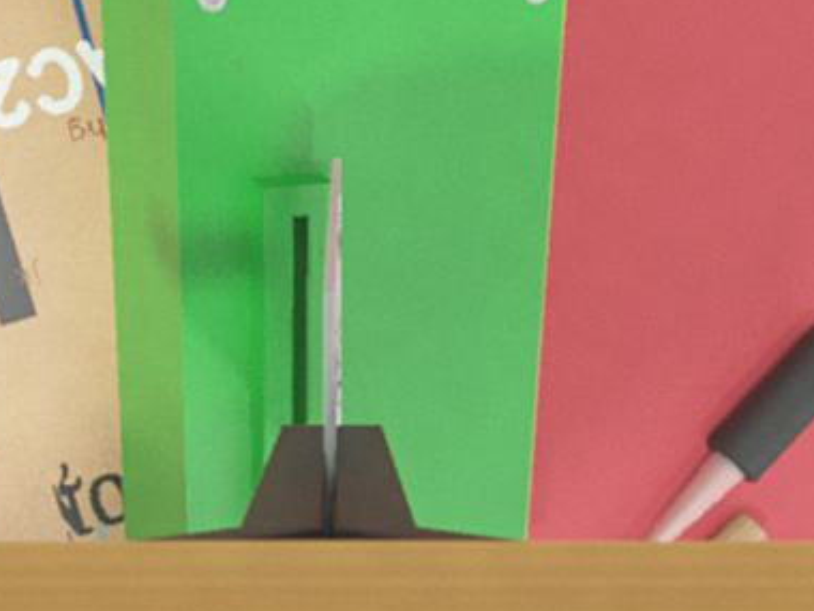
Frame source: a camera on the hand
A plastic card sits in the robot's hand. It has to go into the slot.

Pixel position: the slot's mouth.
(300, 393)
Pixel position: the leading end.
(337, 346)
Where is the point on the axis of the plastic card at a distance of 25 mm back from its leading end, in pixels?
(336, 395)
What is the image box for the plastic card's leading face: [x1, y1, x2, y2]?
[333, 168, 340, 511]
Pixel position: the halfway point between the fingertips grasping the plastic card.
(332, 547)
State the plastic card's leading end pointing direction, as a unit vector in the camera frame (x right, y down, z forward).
[0.00, -0.28, 0.96]
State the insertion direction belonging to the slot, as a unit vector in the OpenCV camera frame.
[-0.36, -0.34, 0.87]
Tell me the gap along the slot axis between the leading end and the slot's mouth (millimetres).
9.3
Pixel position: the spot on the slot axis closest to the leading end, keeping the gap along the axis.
(321, 415)
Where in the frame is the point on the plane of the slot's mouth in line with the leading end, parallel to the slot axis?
(315, 326)
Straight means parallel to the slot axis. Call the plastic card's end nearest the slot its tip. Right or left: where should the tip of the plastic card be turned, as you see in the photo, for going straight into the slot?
left
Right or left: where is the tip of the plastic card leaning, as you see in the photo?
right
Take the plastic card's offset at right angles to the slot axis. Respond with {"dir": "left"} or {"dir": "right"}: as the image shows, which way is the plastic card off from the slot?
{"dir": "right"}
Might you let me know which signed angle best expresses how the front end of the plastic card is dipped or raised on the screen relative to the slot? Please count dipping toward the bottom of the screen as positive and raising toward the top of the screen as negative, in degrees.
+5.6°
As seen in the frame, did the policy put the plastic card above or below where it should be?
Above
